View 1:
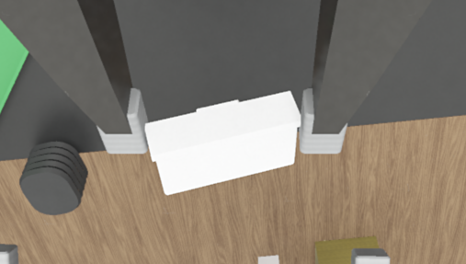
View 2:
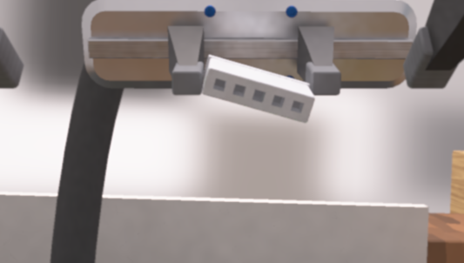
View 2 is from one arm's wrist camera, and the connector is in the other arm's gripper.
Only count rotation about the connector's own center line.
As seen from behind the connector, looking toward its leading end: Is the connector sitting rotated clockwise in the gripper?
no
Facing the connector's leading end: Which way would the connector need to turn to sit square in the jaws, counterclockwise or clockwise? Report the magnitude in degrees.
16° counterclockwise
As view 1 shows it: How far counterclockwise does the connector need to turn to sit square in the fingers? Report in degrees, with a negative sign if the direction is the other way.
-16
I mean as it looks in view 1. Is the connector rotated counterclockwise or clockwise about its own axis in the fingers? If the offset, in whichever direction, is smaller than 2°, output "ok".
counterclockwise
